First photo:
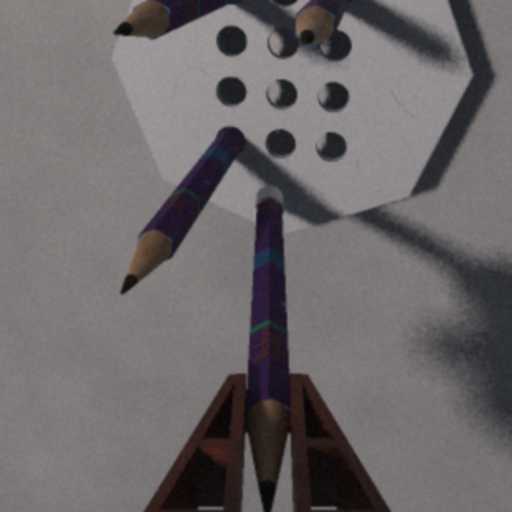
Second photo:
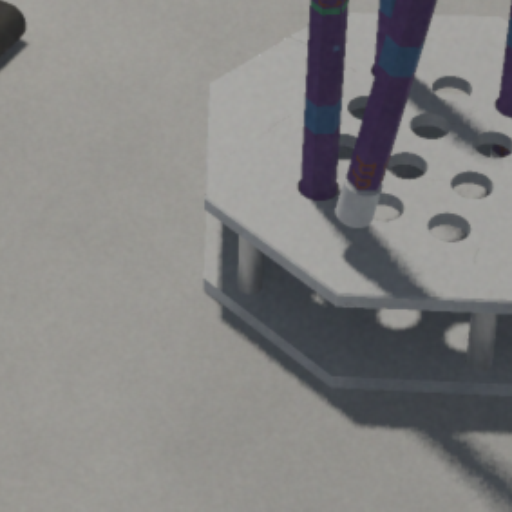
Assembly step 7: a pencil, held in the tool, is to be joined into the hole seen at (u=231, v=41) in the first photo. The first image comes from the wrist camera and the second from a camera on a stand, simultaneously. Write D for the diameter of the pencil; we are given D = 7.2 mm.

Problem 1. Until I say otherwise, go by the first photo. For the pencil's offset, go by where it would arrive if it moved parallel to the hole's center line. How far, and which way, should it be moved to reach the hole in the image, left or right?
10.8 mm left
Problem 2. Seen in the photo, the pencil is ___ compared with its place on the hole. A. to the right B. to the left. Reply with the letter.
A
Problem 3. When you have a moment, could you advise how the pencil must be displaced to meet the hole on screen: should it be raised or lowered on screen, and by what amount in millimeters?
Raised, 39.6 mm
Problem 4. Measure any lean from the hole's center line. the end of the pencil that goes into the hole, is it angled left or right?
left
